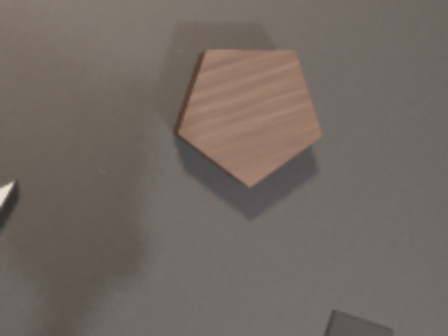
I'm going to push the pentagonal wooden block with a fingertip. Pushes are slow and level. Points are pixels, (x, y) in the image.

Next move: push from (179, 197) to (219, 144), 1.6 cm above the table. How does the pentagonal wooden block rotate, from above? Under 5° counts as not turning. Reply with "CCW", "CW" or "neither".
neither

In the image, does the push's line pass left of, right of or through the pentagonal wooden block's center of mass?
Through it

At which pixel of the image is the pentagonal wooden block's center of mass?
(244, 111)
